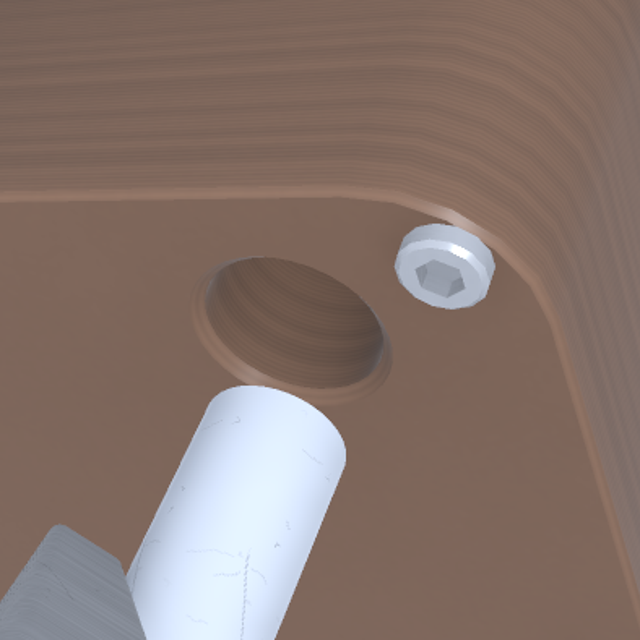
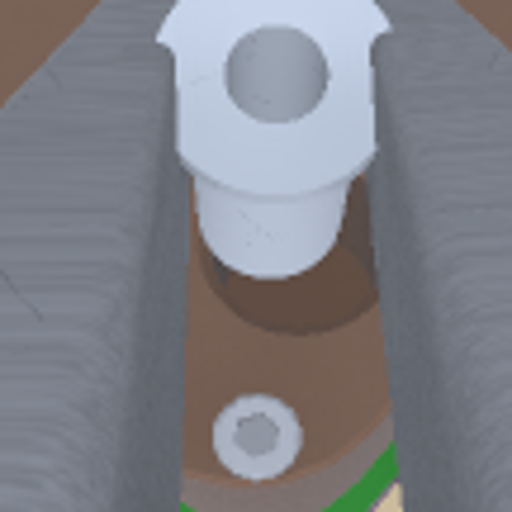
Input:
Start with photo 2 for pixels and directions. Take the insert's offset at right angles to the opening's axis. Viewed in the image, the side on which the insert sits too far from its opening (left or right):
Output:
Left
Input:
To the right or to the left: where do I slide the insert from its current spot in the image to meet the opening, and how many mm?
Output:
To the right, 1.9 mm
